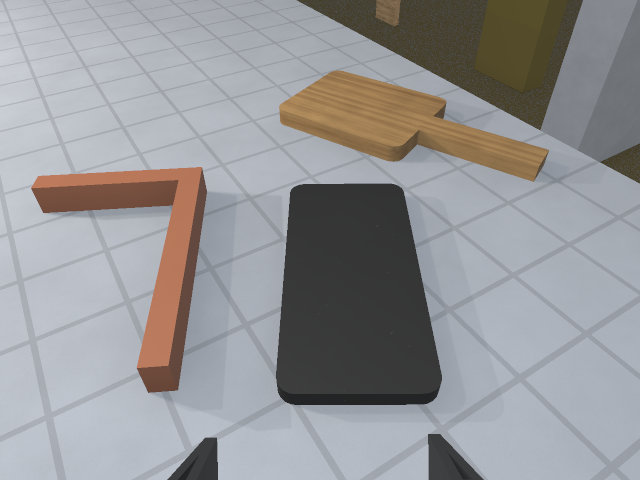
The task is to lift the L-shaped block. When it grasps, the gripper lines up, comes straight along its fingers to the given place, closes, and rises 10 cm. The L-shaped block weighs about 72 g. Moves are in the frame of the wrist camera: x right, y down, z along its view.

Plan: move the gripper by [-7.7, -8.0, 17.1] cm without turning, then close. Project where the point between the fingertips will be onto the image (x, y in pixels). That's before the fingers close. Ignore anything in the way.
[202, 218]

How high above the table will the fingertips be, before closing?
1.2 cm

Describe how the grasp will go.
It's held firmly, and lifts cleanly.

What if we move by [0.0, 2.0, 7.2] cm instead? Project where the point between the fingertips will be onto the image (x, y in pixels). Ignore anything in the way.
[322, 431]

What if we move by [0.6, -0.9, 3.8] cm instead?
[339, 390]

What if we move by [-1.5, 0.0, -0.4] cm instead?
[271, 467]
